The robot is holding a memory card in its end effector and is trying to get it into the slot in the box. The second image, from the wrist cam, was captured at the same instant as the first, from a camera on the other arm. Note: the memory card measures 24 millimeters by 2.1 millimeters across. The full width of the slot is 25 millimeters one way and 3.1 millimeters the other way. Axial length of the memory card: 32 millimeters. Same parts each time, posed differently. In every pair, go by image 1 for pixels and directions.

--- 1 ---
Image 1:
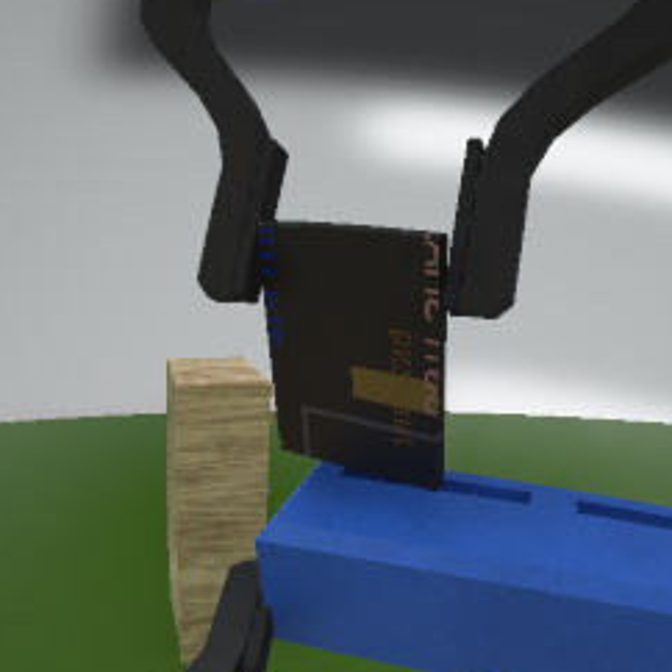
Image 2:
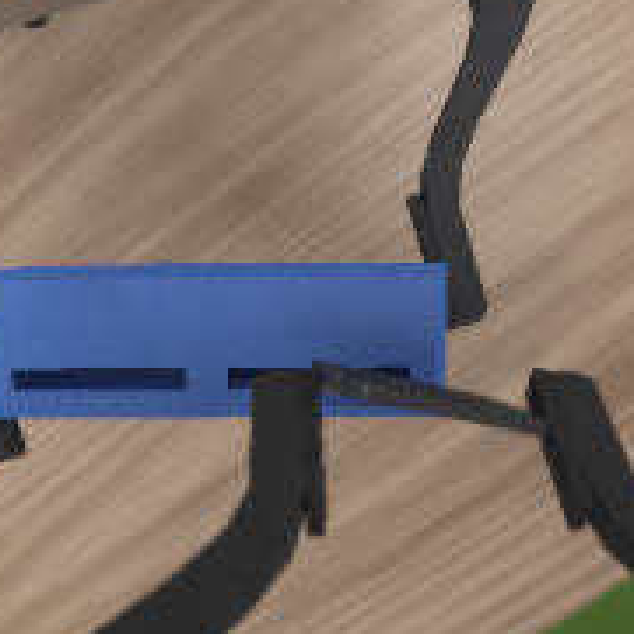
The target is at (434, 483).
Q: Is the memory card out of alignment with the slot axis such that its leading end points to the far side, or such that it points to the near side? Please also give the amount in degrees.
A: 3 degrees to the far side
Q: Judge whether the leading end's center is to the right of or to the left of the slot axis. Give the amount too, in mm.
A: 9.9 mm left
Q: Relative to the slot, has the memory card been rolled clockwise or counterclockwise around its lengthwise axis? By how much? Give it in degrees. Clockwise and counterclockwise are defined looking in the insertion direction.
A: 12 degrees clockwise
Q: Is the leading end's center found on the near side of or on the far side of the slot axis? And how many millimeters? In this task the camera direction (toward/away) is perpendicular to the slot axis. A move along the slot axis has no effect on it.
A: 4.0 mm to the far side

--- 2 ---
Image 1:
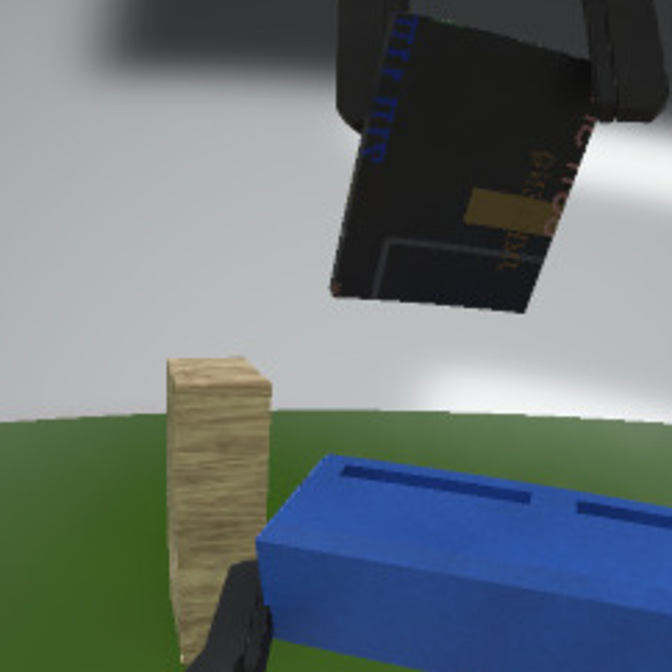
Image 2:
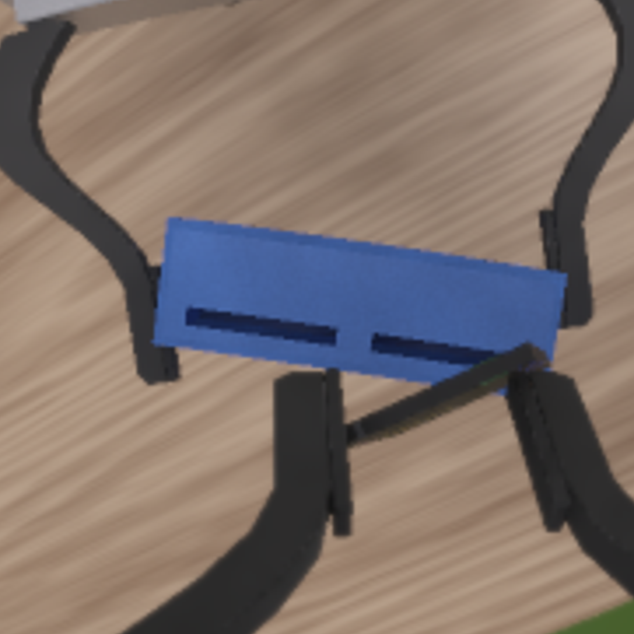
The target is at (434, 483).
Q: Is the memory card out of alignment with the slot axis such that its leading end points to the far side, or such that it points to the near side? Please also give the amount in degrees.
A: 11 degrees to the far side
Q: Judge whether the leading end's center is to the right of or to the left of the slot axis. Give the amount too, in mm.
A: 0.9 mm left
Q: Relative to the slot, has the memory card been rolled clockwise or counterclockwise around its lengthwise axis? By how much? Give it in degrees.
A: 34 degrees counterclockwise
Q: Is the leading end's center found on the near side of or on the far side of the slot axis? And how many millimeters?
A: 2.8 mm to the far side

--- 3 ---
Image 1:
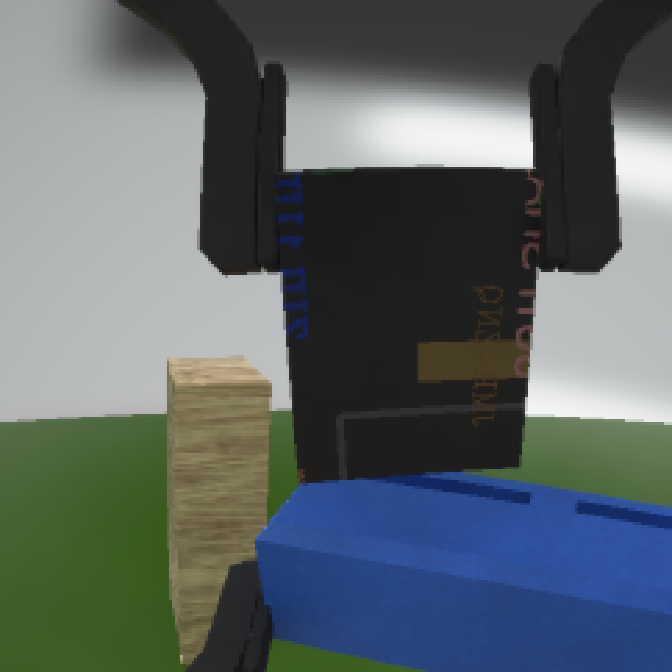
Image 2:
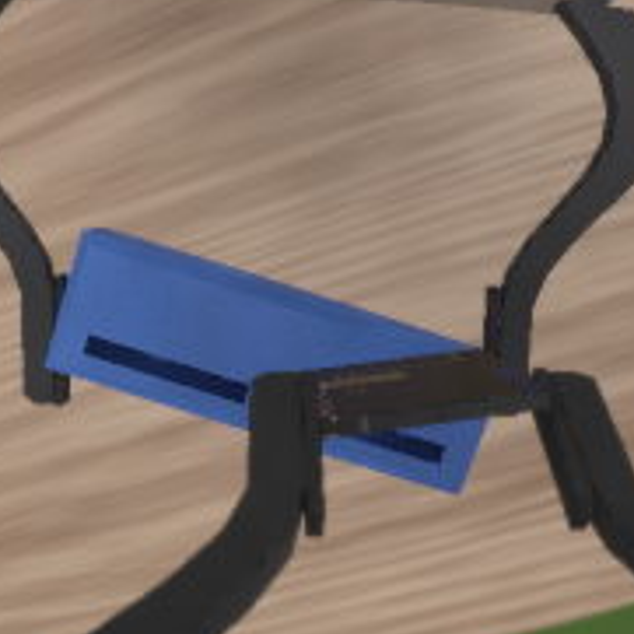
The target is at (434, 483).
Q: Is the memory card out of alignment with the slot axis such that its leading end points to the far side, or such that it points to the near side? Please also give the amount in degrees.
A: 1 degree to the far side
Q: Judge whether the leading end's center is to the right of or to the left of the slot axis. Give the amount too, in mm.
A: 2.8 mm left
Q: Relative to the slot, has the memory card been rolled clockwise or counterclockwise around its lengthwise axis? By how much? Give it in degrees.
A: 25 degrees counterclockwise
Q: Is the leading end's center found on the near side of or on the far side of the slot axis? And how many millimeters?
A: 11.5 mm to the near side
